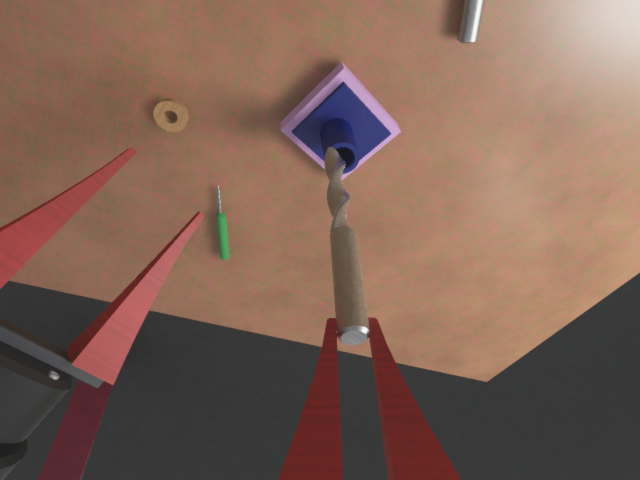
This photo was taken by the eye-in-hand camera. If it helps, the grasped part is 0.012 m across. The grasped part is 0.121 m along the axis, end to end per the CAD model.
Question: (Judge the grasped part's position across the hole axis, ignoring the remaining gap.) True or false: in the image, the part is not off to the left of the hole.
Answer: False
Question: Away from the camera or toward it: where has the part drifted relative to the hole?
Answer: Toward it
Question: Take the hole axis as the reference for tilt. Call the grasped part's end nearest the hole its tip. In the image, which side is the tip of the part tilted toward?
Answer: Right
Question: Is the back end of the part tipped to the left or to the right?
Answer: left
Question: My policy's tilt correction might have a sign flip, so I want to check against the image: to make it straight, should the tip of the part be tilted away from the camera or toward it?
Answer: The tip should be tilted away from the camera.
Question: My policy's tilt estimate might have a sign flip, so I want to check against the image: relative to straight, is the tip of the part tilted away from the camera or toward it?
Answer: The tip is tilted toward the camera.
